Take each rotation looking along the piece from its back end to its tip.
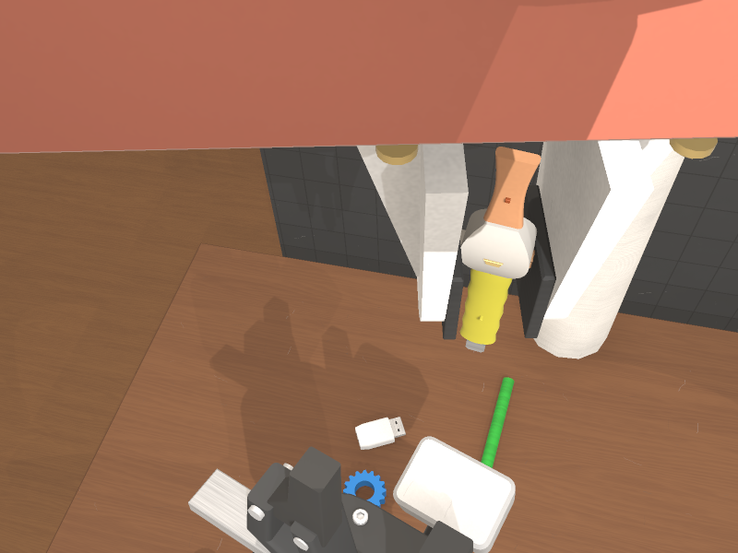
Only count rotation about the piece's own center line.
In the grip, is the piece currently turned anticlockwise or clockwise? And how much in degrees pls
clockwise, 18°
